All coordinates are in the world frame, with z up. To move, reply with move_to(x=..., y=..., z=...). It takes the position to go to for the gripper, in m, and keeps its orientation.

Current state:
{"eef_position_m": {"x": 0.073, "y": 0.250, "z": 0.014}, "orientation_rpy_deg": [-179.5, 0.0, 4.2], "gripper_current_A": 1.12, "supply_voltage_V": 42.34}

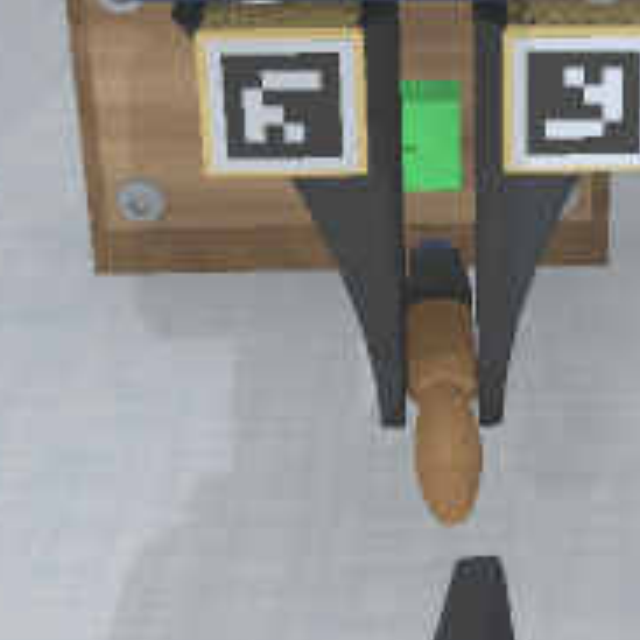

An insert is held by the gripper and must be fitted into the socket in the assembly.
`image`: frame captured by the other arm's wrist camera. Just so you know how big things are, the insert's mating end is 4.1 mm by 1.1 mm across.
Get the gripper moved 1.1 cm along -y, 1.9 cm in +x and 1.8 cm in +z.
move_to(x=0.092, y=0.239, z=0.032)
